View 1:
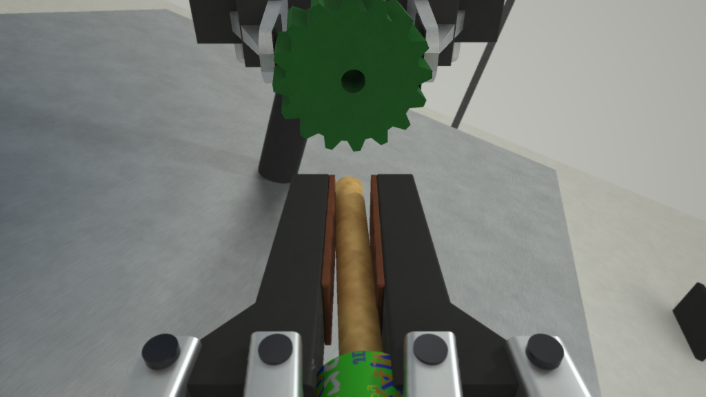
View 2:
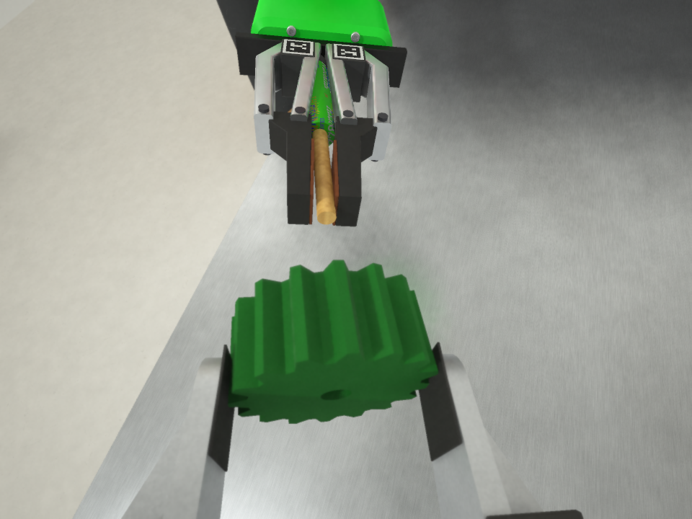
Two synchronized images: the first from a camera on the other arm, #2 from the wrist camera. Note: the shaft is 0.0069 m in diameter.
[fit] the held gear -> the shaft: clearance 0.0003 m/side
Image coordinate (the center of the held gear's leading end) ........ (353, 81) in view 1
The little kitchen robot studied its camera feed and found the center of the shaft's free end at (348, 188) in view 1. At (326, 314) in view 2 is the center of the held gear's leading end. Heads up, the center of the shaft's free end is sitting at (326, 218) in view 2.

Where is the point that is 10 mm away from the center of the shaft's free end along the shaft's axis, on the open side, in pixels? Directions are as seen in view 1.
(346, 166)

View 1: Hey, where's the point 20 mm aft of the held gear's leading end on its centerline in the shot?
(347, 59)

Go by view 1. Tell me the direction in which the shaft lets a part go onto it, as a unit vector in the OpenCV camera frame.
[0.05, 0.58, -0.81]

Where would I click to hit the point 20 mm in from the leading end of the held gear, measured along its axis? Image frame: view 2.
(335, 388)

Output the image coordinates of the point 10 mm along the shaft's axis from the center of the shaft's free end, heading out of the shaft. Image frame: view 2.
(328, 239)

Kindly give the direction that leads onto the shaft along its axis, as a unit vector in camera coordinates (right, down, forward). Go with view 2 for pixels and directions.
[-0.09, -0.80, 0.60]

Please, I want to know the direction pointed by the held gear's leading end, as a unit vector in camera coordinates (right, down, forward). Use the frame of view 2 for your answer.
[-0.14, -0.80, 0.59]

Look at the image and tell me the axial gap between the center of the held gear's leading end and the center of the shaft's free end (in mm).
43.8 mm

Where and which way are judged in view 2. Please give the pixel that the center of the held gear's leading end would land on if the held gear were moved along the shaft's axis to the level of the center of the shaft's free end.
(318, 199)

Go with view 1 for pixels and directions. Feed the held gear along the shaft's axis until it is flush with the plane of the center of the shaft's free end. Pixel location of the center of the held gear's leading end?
(363, 154)

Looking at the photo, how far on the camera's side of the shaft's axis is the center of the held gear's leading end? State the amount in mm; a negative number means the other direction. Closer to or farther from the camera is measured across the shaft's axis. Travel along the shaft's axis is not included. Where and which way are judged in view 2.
9.4

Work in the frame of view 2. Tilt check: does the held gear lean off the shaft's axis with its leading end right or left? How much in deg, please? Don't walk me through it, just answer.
left, 3°

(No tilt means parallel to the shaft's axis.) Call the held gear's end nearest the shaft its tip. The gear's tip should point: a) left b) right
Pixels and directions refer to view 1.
a

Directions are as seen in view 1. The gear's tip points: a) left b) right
b
